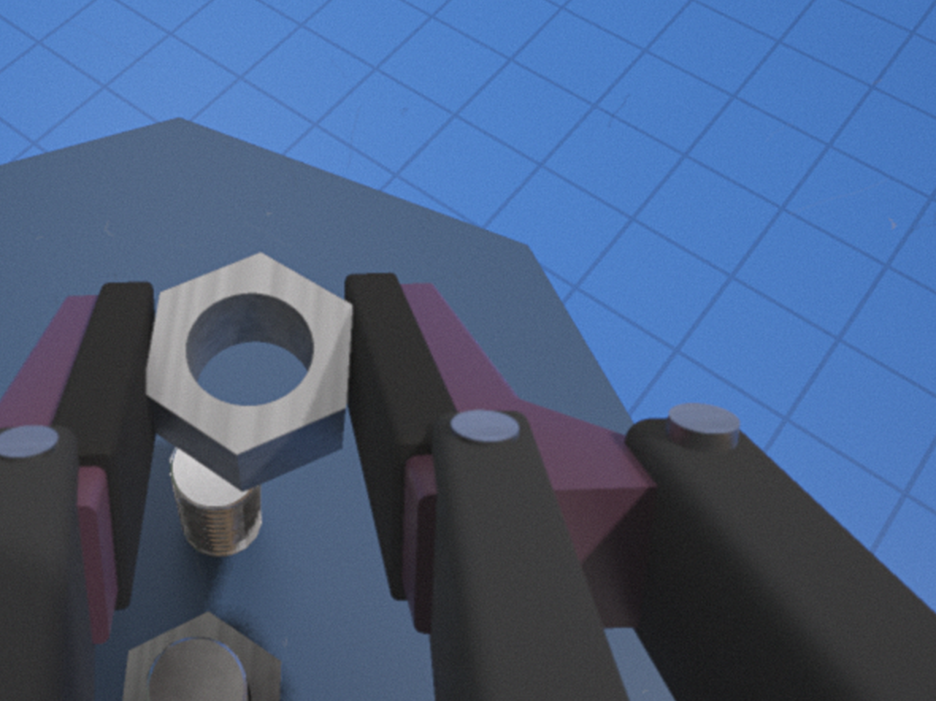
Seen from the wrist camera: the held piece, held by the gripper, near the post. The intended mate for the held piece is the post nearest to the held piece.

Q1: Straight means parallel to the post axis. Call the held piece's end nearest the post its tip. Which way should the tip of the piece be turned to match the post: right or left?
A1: Left
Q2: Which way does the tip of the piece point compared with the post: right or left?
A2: Right
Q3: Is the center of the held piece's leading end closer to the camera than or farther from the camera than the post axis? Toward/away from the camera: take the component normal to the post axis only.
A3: Closer
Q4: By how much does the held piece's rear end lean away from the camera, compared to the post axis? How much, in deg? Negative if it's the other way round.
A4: 0
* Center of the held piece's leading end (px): (253, 393)
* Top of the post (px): (215, 465)
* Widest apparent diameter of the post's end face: 90 px
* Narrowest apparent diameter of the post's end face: 83 px
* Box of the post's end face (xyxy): [170, 424, 260, 508]
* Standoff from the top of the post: 24.7 mm
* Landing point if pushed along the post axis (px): (255, 480)
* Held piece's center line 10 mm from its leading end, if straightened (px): (253, 347)
